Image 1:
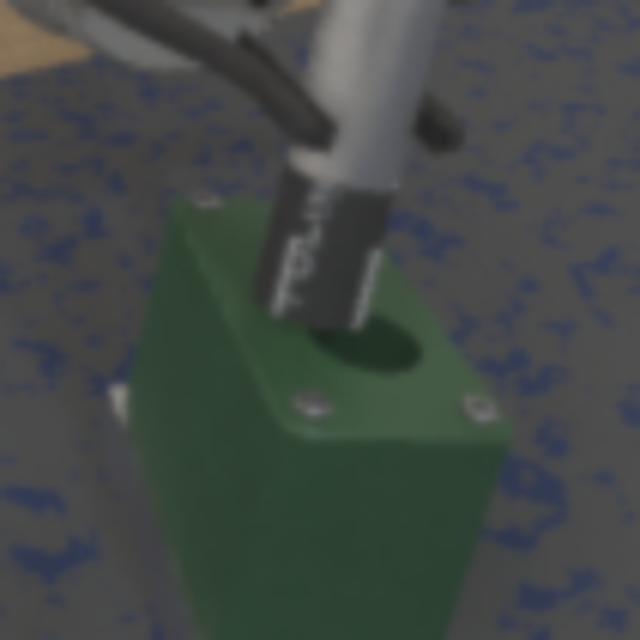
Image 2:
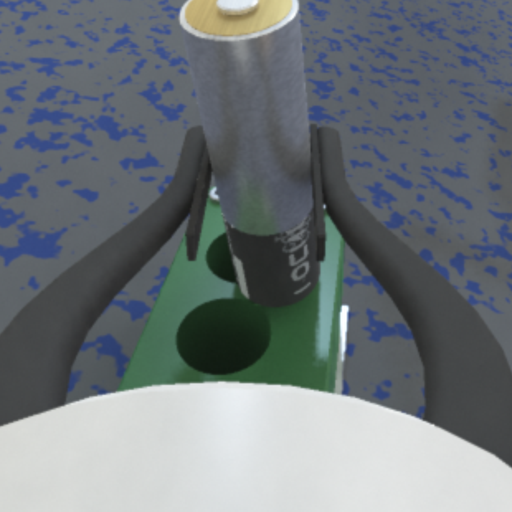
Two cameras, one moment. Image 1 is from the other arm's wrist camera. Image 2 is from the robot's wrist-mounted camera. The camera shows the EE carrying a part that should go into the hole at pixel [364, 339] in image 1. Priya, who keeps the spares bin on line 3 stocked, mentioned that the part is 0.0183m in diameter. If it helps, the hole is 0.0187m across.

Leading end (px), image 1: (306, 307)
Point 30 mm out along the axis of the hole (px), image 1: (414, 167)
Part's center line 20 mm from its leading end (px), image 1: (336, 187)
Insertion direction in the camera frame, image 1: [-0.22, 0.93, 0.30]
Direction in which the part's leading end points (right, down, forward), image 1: [-0.23, 0.96, 0.14]
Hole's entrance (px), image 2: (247, 253)
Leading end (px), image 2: (278, 271)
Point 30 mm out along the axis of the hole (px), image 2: (241, 143)
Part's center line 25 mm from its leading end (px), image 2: (266, 190)
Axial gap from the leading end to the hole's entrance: 1.5 mm
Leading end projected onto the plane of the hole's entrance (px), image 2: (278, 276)
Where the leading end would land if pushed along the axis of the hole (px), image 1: (304, 315)

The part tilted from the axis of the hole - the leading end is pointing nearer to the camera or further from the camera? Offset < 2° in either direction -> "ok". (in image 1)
Nearer

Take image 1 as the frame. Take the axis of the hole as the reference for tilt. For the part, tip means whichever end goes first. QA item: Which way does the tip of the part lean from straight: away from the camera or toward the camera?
The tip leans 9° toward the camera.

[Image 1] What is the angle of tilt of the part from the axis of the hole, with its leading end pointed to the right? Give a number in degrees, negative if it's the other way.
1

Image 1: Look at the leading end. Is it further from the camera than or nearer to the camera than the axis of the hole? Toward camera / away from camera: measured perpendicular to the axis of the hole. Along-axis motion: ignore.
Further

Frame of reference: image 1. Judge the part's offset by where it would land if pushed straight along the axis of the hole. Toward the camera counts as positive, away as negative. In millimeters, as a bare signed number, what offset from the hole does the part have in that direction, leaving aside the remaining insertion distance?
-1.6
